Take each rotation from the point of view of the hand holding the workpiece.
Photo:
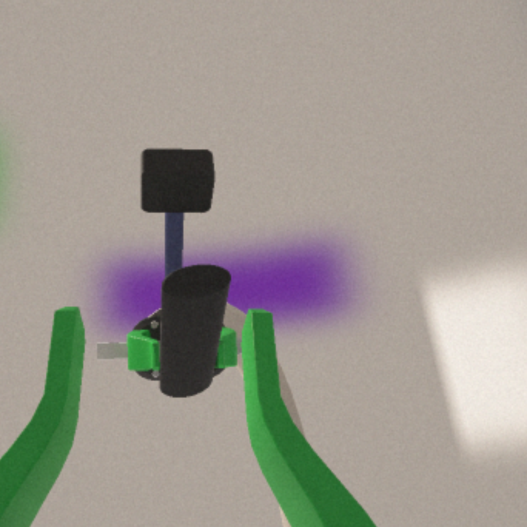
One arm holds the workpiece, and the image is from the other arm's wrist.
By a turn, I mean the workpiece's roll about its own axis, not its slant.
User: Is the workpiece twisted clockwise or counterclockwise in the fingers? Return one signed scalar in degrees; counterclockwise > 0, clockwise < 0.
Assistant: -12
